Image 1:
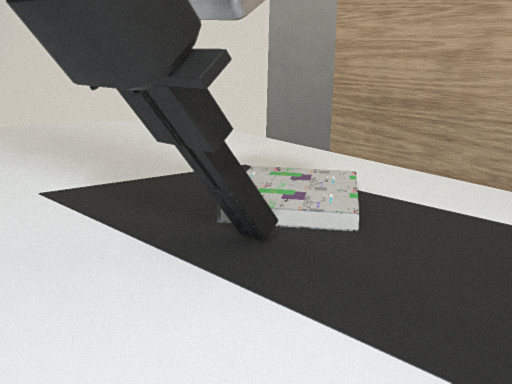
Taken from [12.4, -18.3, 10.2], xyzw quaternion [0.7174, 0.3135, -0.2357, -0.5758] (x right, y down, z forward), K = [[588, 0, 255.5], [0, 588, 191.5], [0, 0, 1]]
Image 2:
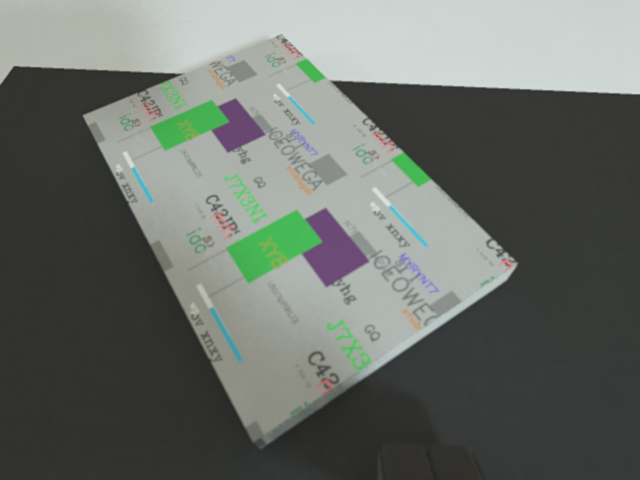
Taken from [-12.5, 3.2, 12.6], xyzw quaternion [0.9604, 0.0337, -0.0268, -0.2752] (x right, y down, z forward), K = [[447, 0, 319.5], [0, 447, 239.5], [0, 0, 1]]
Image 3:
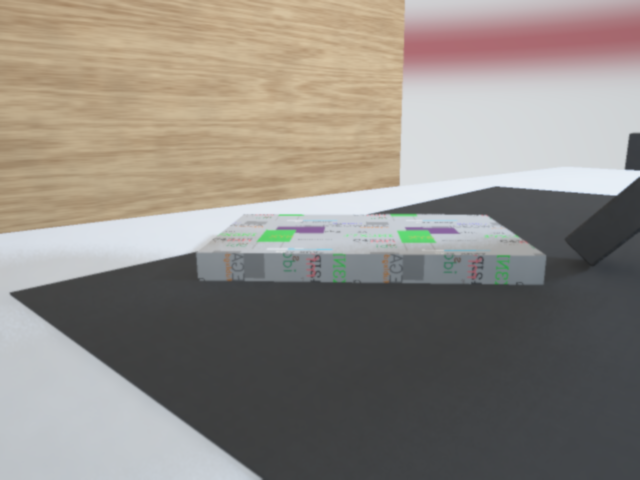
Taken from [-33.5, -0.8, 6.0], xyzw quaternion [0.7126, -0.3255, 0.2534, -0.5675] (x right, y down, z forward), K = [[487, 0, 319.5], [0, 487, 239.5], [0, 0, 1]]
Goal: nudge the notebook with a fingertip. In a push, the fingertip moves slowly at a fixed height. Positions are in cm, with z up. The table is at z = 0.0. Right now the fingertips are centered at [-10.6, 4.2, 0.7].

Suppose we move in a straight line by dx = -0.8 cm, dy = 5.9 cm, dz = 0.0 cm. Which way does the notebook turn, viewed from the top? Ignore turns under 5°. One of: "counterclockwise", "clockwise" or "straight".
counterclockwise

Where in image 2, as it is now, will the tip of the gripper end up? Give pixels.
[388, 255]

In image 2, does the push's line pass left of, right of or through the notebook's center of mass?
Right of it

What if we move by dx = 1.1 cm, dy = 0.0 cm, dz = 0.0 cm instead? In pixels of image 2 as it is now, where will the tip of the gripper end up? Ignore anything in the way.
[471, 478]
